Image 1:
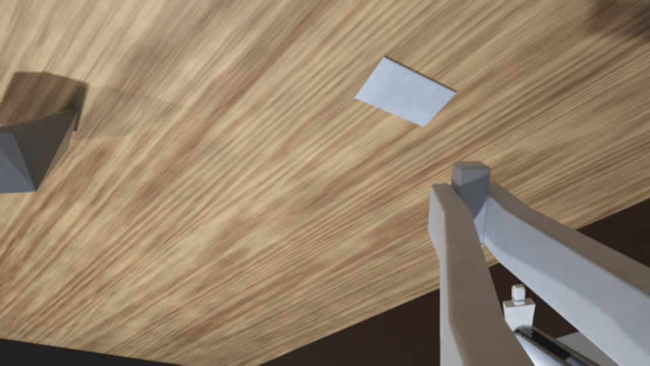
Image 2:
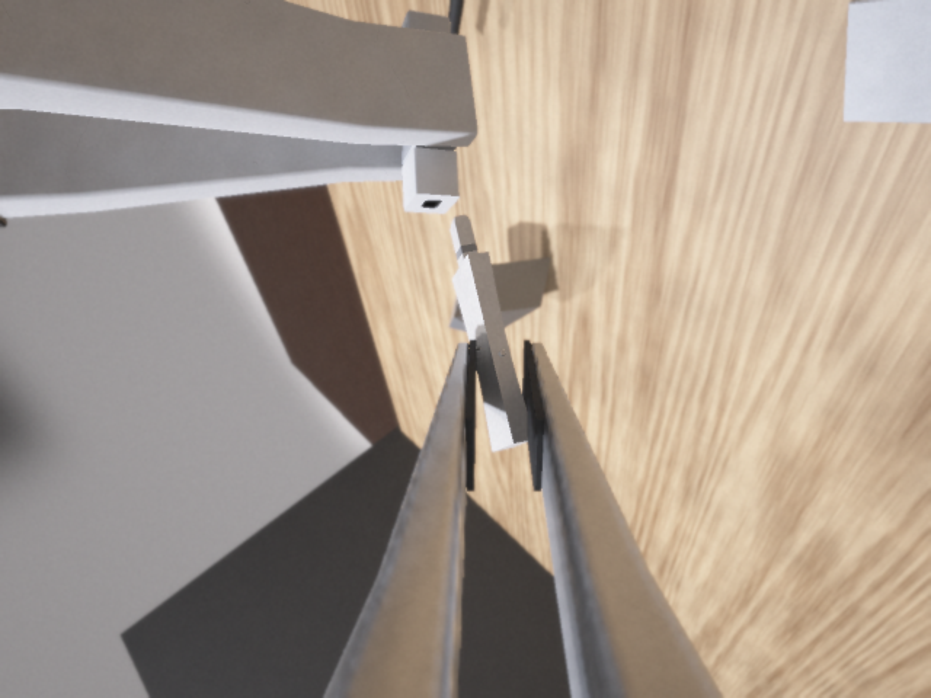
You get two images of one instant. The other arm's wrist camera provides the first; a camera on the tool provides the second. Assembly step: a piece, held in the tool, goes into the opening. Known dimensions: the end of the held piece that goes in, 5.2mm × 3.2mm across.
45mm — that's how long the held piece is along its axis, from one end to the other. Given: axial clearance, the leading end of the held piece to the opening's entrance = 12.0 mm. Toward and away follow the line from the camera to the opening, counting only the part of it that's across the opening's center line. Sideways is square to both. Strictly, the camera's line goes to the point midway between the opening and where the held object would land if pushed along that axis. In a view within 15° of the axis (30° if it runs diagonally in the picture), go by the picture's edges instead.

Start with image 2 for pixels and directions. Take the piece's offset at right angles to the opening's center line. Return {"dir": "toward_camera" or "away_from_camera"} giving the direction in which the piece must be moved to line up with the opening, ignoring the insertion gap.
{"dir": "away_from_camera"}
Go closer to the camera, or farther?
Farther.
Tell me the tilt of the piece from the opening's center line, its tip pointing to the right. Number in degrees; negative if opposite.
-10
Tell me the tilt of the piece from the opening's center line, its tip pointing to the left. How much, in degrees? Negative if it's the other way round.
+10
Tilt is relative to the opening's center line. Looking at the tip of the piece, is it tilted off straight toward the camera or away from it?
Away
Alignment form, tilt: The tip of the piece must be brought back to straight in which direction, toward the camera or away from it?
The tip must be brought back 7° toward the camera.
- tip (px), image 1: (519, 286)
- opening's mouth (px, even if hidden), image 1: (462, 261)
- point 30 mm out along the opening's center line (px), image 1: (458, 318)
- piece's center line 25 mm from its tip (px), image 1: (518, 326)
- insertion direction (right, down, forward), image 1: [-0.03, -0.95, -0.30]
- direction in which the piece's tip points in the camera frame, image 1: [-0.19, -0.89, -0.41]
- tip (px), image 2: (458, 219)
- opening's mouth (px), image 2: (431, 204)
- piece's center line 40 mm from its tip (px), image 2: (506, 416)
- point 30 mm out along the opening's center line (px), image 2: (437, 327)
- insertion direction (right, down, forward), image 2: [-0.06, -0.99, 0.11]
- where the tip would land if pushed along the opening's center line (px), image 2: (455, 160)
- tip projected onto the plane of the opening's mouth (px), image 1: (522, 262)
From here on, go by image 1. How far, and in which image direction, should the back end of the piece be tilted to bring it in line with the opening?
5° to the left
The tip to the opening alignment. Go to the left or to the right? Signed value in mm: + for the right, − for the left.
-24.1
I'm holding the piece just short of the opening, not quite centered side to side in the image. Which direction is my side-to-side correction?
Leftward.
